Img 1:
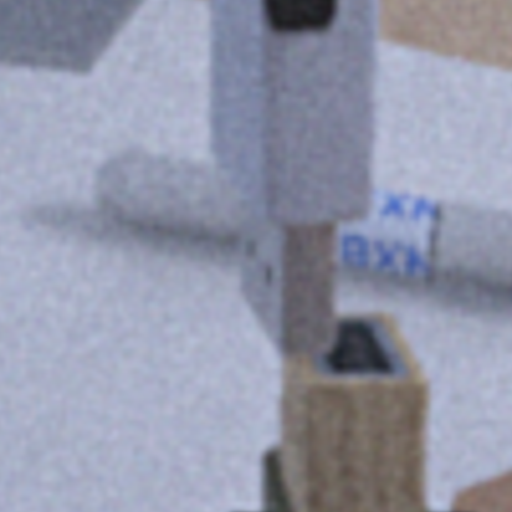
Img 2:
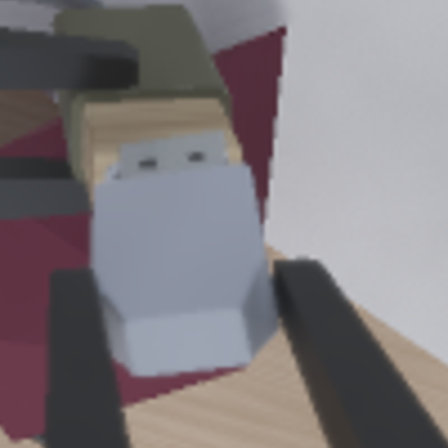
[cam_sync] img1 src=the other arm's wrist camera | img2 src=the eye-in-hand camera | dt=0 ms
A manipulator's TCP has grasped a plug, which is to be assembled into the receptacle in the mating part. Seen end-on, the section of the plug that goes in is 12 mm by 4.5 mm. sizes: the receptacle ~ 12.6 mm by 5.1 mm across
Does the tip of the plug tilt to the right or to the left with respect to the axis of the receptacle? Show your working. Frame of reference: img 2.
Tip at (173, 154)
30 mm back along its center line: (184, 307)
If it were straight, that would be at (229, 312)
The difference has a component of 41.0 px to the left
At about 10.79 px/mm, that's 41.0 / 10.79 = 3.8 mm
Its tail end leans asin(3.8 / 30) = 7° that way, so its tip points to the right
Answer: right
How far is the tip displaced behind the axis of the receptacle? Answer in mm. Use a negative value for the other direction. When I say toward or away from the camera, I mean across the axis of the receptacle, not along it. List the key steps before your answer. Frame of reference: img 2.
Img 2: tip at (173, 154), receptacle at (168, 188)
Img 1: tip at (285, 322), receptacle at (351, 345)
Let g be the gap along the axis, d the offset away from img 2's camera, and s the offset to the right in img 2
s ≈ 1.8 mm
In img 2 it looks -3.4 mm out along the axis: 0.52 g + 0.86 d - 0.01 s = -3.4
In img 1 it looks 1.6 mm out along the axis: 0.94 g + 0.15 d + 0.3 s = 1.6
Solving: g = 1.9 mm, d = -5.1 mm
Answer: -5.1
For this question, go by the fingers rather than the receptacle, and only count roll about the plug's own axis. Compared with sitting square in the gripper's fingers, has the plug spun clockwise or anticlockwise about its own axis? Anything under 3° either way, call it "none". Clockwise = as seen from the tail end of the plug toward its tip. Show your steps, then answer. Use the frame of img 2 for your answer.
Across its tip, its midline runs from (122, 161) to (226, 147)
Square in the fingers, that would run from (121, 153) to (227, 155)
So it's rolled about 10° anticlockwise
Answer: anticlockwise
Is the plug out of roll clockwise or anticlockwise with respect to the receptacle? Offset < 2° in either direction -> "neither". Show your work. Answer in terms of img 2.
Across its tip, its midline runs from (122, 161) to (226, 147)
Matched to the receptacle, that would run from (121, 153) to (227, 155)
So it's rolled about 11° anticlockwise
Answer: anticlockwise
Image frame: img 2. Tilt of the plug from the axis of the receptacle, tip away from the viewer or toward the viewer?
away
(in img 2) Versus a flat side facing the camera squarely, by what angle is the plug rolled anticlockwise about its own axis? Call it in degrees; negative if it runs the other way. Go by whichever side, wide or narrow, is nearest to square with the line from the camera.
7
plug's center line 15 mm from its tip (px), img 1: (287, 152)
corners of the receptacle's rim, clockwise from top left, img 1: (310, 320), (368, 320), (396, 374), (331, 374)
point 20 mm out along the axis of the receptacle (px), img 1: (356, 108)
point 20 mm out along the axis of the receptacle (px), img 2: (201, 289)
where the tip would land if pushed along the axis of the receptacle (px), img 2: (171, 146)
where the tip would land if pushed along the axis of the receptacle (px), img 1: (284, 344)
